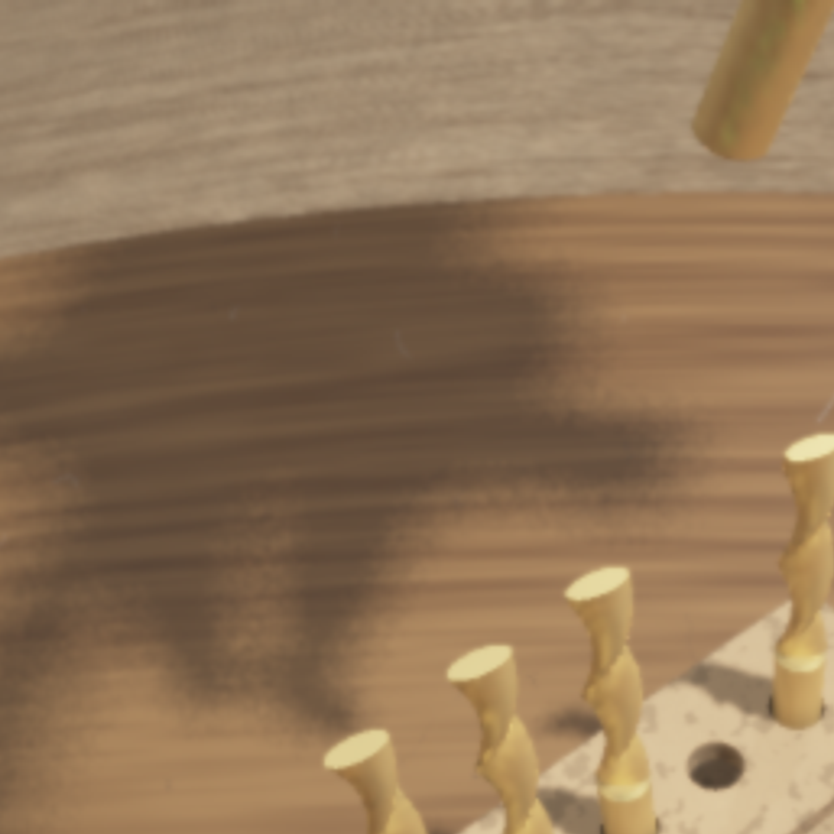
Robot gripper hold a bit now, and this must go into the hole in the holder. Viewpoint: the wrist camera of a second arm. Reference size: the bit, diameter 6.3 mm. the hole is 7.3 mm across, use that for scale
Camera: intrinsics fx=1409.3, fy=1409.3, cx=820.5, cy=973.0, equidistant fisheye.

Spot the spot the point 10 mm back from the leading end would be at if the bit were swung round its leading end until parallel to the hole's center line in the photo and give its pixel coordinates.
[729, 31]
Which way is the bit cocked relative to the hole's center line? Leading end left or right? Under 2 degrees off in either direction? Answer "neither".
Left
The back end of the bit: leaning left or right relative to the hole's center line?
Right
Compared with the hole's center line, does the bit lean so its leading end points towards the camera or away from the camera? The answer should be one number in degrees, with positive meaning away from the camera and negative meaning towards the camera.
3
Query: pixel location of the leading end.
[728, 140]
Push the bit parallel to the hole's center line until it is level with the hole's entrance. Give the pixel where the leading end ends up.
[728, 748]
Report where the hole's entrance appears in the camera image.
[715, 765]
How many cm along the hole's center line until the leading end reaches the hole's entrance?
8.7 cm
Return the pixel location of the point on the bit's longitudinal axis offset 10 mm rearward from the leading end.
[771, 39]
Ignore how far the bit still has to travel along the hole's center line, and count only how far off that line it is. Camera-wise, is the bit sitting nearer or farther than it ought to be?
farther
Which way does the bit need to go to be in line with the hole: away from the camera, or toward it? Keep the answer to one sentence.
It needs to go toward the camera.
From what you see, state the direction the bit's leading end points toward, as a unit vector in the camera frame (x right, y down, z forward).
[-0.35, 0.35, 0.87]
